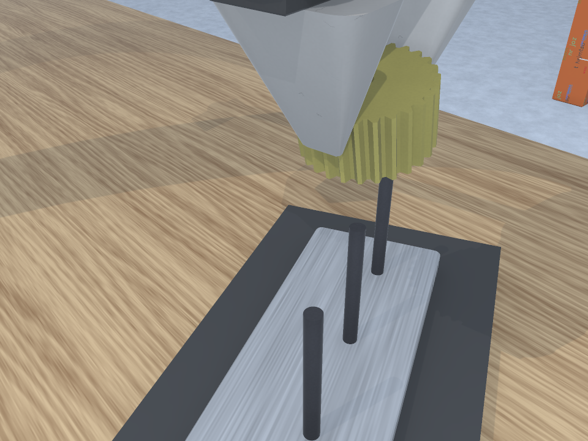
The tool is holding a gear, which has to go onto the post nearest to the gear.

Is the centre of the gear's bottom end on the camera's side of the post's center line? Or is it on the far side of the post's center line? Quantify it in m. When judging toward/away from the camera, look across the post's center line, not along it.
far side, 0.0002 m

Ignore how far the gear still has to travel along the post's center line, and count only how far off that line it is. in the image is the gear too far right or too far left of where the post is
too far right

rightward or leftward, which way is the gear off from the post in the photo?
rightward

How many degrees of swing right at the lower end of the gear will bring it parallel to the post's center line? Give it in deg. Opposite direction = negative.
-5.9

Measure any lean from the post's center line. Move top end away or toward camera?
away

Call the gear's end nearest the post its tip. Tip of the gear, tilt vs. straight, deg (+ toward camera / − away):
-12.9°

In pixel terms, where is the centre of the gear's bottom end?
(366, 138)

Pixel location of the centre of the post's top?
(357, 227)

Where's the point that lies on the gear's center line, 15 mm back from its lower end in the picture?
(364, 101)

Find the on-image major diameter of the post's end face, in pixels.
17 px

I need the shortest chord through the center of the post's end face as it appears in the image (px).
9 px

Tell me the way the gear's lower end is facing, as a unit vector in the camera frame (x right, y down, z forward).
[0.14, 0.69, 0.71]

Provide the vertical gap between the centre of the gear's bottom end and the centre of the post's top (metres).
0.0377 m

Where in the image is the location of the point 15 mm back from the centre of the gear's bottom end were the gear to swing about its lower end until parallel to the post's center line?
(369, 97)

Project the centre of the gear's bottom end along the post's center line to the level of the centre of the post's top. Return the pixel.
(360, 227)

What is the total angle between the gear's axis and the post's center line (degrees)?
14.2°
